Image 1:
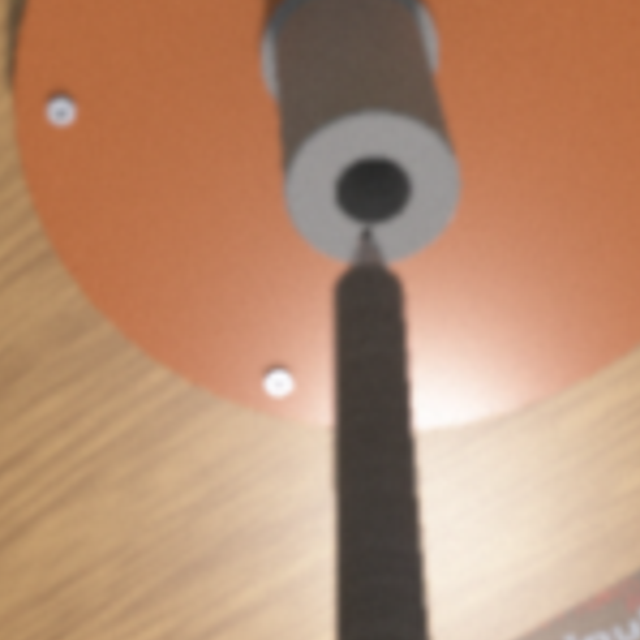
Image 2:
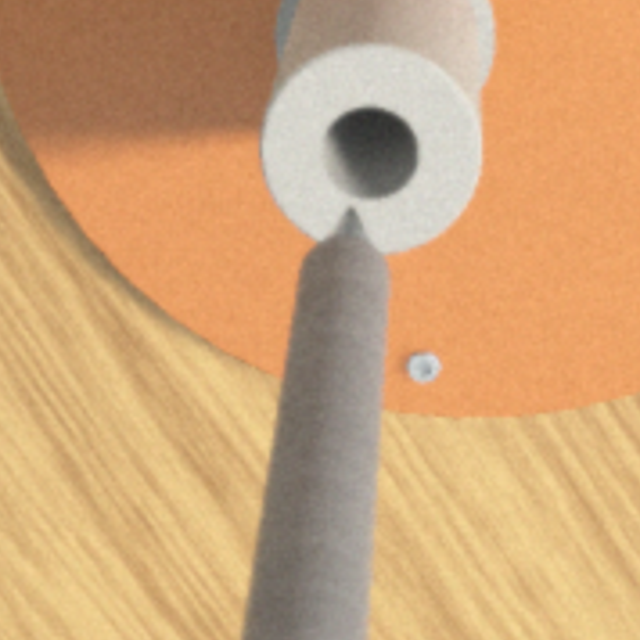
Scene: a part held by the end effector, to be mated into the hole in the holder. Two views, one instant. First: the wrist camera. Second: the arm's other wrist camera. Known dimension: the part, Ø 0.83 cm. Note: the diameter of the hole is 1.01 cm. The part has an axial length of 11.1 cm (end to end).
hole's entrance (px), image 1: [373, 190]
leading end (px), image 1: [366, 229]
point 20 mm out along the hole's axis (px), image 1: [387, 271]
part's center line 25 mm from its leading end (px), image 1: [370, 345]
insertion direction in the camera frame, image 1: [-0.14, -0.50, 0.85]
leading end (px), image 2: [351, 210]
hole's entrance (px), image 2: [370, 153]
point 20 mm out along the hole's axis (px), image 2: [361, 224]
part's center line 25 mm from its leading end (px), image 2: [338, 331]
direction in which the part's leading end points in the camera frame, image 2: [0.04, -0.45, 0.89]
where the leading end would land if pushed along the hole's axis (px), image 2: [357, 169]
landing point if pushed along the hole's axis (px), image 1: [359, 183]
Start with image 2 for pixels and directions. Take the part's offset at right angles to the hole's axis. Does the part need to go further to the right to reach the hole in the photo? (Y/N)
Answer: Y
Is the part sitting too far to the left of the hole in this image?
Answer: Yes
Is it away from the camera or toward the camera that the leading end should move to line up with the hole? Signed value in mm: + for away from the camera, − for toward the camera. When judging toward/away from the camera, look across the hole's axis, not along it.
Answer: -2
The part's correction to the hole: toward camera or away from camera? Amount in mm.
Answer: Toward camera, 2 mm.
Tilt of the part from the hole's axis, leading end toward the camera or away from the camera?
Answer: toward
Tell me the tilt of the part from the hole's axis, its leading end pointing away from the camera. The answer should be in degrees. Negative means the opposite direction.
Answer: -3.5
